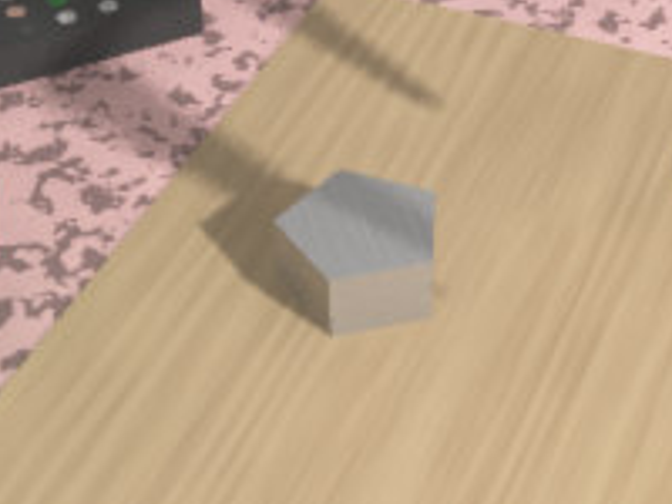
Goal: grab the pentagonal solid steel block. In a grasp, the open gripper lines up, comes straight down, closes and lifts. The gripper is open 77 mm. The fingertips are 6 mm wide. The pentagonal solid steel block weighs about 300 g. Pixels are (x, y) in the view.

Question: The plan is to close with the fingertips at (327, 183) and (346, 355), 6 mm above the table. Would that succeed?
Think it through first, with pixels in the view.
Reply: Way in: clear.
The fingers overlap it by 17 mm from their tips.
Width at the pads: 49 mm
Once gripped, the pads press on it head-on.
Weight: about 300 g
Center of mass: (362, 252), 8 mm horizontally from the middle of where it's gripped
The pads can hold that.
Answer: Yes.
